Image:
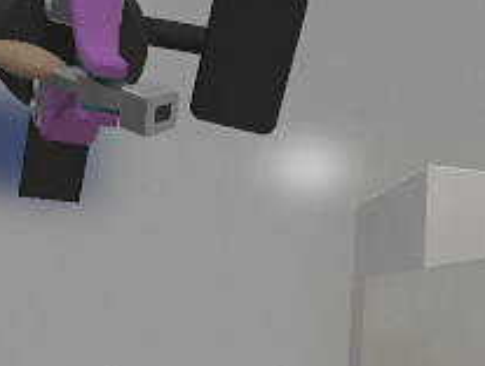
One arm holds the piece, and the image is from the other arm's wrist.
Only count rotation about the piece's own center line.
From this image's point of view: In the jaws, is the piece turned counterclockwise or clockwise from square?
counterclockwise

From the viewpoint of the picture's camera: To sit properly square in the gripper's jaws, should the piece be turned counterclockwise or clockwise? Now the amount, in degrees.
10 deg clockwise
